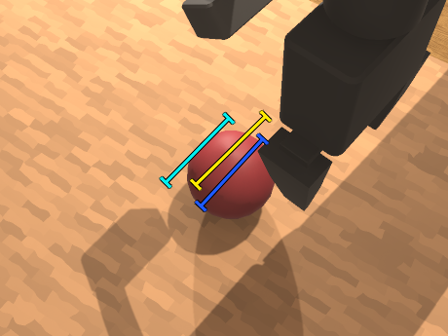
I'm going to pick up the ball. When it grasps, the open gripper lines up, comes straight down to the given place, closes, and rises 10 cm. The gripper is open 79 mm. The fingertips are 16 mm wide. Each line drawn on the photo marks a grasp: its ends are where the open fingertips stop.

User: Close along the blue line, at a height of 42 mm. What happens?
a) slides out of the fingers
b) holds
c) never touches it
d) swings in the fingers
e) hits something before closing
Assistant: b
